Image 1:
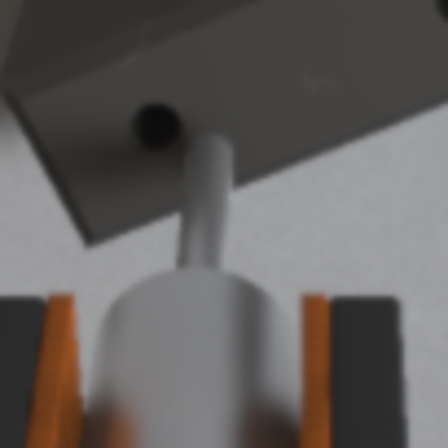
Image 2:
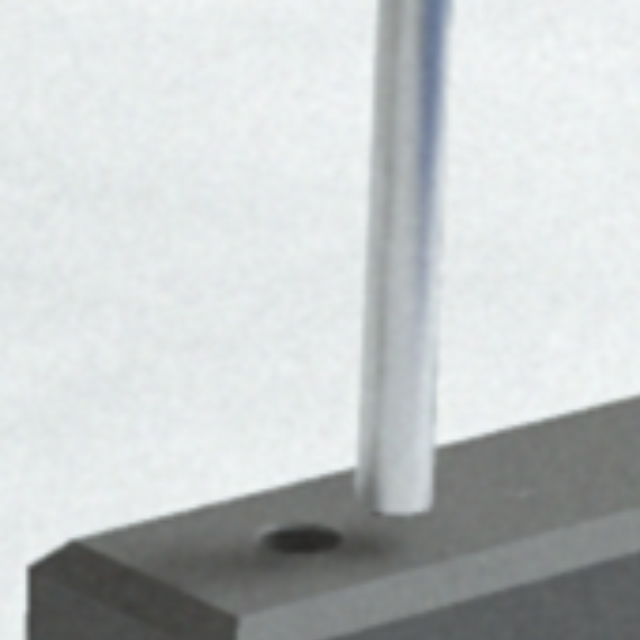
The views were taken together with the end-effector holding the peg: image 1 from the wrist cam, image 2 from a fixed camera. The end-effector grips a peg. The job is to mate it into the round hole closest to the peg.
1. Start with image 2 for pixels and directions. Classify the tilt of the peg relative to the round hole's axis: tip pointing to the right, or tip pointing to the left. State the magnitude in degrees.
Left, 1 degree
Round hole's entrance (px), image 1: (156, 127)
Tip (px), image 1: (209, 153)
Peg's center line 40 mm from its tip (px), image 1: (195, 378)
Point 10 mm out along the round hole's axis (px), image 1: (149, 174)
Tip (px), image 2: (392, 506)
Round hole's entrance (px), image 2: (298, 537)
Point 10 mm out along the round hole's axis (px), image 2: (303, 357)
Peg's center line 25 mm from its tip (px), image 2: (414, 44)
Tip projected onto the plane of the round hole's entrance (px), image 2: (391, 541)
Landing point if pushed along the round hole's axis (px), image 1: (210, 144)

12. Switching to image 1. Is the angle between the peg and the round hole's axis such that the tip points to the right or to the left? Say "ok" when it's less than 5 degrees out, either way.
ok

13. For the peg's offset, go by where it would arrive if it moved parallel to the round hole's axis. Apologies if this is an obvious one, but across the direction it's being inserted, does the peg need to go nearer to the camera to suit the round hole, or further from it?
nearer

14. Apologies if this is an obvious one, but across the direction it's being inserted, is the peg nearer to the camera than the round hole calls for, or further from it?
further
